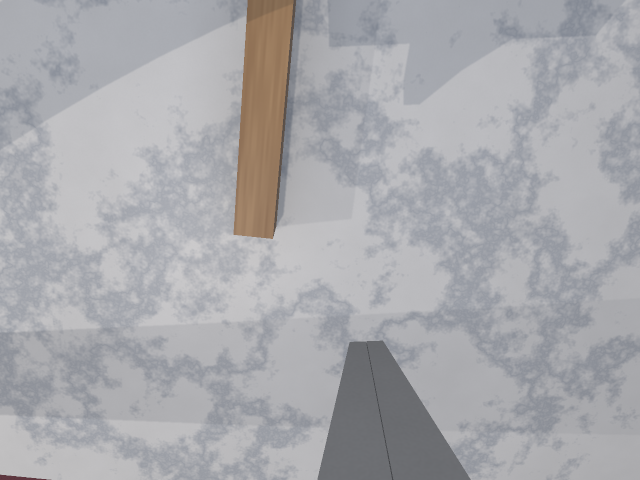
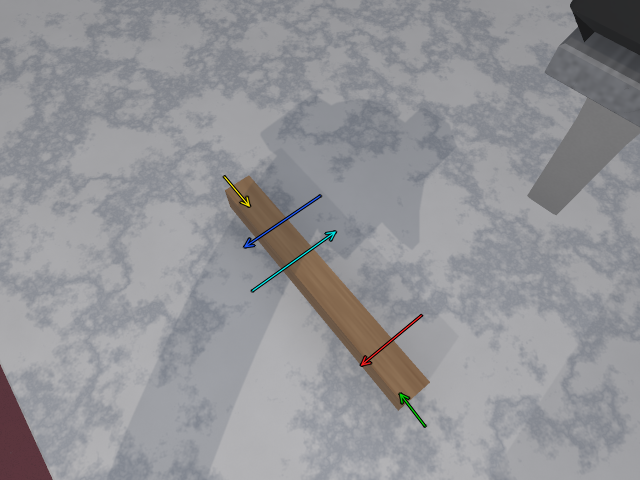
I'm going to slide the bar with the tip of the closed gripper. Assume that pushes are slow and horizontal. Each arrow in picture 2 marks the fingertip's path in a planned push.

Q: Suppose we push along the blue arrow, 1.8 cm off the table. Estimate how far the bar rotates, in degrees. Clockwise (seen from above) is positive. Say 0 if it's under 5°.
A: -22
